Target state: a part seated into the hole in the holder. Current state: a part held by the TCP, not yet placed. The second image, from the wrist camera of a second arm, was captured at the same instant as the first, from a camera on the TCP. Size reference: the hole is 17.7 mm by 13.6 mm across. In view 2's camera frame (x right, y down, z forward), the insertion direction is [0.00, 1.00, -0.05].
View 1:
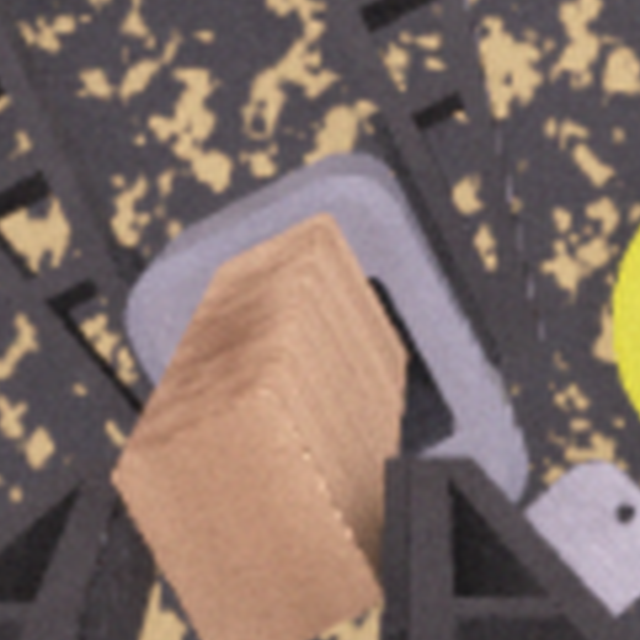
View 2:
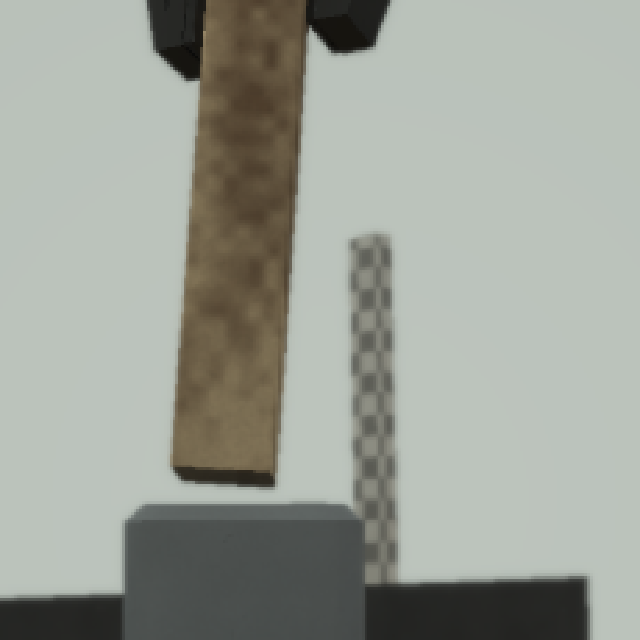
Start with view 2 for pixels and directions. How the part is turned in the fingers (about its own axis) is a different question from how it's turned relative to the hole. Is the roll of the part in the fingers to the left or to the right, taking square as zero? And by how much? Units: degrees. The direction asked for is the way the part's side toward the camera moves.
27.0° right
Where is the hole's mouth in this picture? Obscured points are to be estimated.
[225, 509]
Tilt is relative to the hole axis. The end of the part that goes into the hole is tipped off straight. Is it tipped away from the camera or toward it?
toward
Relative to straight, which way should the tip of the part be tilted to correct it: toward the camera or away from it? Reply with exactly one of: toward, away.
away
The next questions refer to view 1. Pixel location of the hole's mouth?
[358, 383]
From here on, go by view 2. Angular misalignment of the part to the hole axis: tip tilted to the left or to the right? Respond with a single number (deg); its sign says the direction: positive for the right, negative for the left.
-4.2
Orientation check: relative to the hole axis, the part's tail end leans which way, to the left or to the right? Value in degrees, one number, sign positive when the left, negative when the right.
-4.2
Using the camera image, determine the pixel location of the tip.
[225, 478]
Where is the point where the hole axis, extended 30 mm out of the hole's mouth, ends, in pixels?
[225, 285]
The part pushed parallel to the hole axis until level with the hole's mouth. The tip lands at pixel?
[225, 506]
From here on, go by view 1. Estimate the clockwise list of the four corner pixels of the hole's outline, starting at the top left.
[253, 336], [377, 270], [462, 431], [338, 496]
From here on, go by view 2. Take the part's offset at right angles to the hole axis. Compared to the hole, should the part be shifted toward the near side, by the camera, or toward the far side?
Toward the far side, 8.4 mm.
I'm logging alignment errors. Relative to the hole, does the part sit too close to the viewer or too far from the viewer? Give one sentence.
It sits too close to the viewer.
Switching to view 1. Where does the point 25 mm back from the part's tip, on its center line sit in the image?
[293, 376]
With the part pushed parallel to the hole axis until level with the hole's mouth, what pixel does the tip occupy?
[312, 310]
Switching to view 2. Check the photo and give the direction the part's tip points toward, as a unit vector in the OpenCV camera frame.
[-0.06, 0.99, -0.11]
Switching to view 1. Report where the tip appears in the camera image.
[311, 315]
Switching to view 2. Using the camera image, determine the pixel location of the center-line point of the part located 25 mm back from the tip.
[239, 285]
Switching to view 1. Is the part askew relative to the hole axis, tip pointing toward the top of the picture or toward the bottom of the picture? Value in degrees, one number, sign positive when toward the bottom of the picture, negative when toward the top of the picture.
-4.6
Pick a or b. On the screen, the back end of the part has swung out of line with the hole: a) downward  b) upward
a
